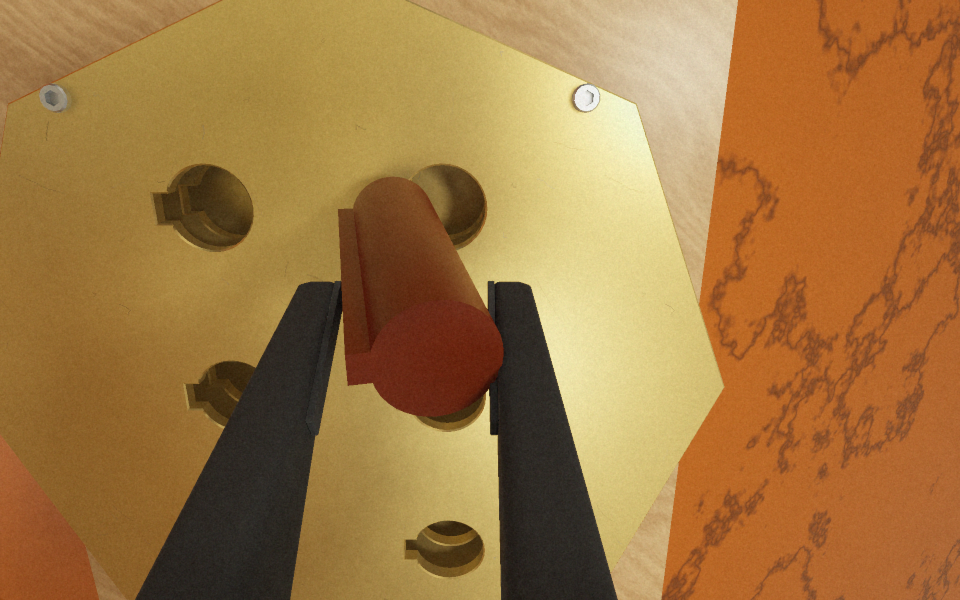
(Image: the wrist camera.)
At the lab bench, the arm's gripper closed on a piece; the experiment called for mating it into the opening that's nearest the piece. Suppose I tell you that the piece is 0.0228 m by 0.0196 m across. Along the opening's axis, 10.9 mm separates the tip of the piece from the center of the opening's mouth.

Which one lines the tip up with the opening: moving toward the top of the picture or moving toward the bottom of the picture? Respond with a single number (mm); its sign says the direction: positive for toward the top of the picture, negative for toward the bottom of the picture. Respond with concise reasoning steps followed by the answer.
Tip at [393, 216], opening at [442, 208]
Gap along the axis ≈ 10.9 mm
Pushed straight in, it lands at [398, 208]
Its miss has a component of 0.1 px toward the top of the picture
Scale that way ≈ 3.81 px/mm
Offset = 0.1 / 3.81 = 0.0 mm
Answer: 0.0
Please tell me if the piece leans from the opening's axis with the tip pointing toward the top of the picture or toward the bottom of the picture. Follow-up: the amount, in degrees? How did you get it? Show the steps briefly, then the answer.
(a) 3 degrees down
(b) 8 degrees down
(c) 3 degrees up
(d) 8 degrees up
Tip at [393, 216]
50 mm back along its center line: [421, 307]
If it were straight, that would be at [353, 272]
The difference has a component of 38.9 px toward the bottom of the picture
At about 5.73 px/mm, that's 38.9 / 5.73 = 6.8 mm
Its rear end leans asin(6.8 / 50) = 8° that way, so its tip points toward the top of the picture
Answer: d
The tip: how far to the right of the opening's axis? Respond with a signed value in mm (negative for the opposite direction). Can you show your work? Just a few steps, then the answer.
Tip at [393, 216], opening at [442, 208]
Gap along the axis ≈ 10.9 mm
Pushed straight in, it lands at [398, 208]
Its miss has a component of 44.4 px to the left
Scale that way ≈ 3.82 px/mm
Offset = 44.4 / 3.82 = 11.6 mm
Answer: -11.6
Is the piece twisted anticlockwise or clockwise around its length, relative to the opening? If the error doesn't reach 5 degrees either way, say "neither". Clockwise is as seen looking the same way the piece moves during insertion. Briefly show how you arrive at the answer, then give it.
Across its tip, its midline runs from [345, 218] to [439, 213]
Matched to the opening, that would run from [345, 218] to [439, 213]
So it's rolled about 0°
Answer: neither
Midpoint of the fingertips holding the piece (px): [415, 288]
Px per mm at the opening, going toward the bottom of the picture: 3.8
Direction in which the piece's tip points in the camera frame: [-0.22, -0.43, 0.87]
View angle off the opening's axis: 10 degrees
